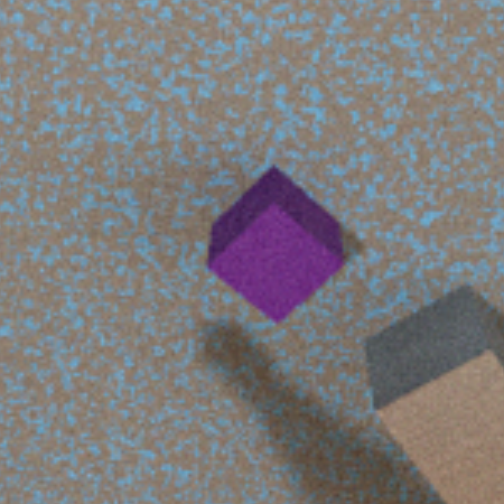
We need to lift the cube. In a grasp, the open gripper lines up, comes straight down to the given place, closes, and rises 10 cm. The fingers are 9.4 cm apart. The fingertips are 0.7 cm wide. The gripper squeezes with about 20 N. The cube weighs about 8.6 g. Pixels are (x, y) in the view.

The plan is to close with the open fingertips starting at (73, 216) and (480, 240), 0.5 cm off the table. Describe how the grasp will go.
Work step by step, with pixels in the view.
Way in: clear.
The fingers overlap it by 1.6 cm from their tips.
Width at the pads: 2.9 cm
Once gripped, the pads press on it head-on.
Weight: about 8.6 g
Center of mass: (275, 243), 0.1 cm horizontally from the middle of where it's gripped
The pads can hold that.
Answer: It's held firmly, and lifts cleanly.
